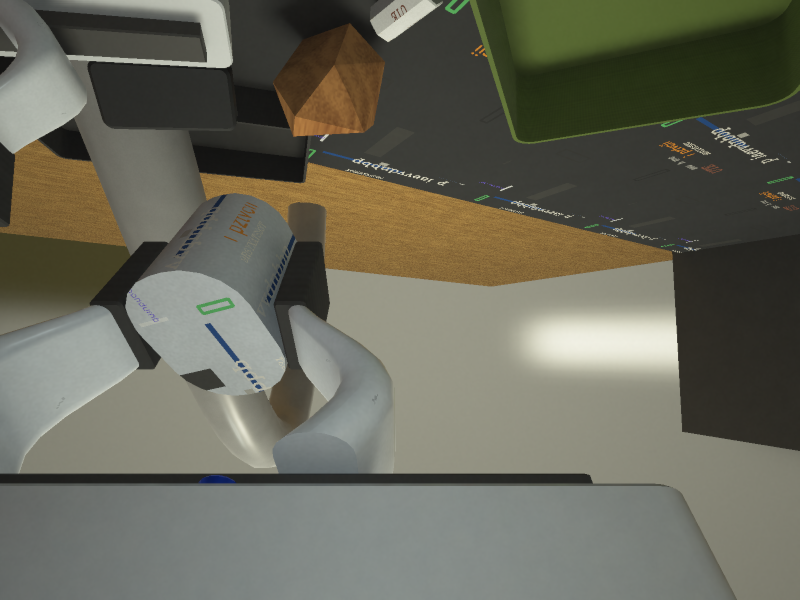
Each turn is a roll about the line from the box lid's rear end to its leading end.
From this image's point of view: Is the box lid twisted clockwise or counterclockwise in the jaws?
counterclockwise
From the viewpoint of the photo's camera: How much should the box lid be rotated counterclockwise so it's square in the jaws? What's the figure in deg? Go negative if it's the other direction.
-17.9
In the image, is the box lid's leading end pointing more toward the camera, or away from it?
away
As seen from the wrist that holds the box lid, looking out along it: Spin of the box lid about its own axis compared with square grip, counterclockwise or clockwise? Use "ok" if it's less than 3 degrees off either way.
counterclockwise
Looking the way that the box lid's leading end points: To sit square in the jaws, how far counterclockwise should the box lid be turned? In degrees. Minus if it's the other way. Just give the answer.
-17.9
